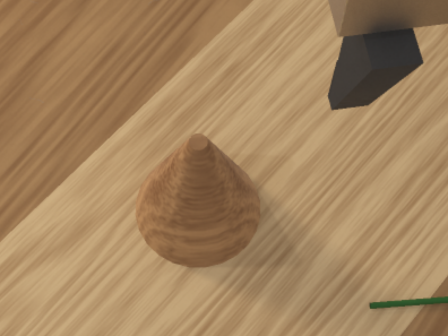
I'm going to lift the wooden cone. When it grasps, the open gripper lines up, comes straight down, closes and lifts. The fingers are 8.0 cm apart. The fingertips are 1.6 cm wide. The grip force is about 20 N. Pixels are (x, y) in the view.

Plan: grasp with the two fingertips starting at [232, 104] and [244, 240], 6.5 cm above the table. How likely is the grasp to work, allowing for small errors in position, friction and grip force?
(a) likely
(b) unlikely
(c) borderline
b
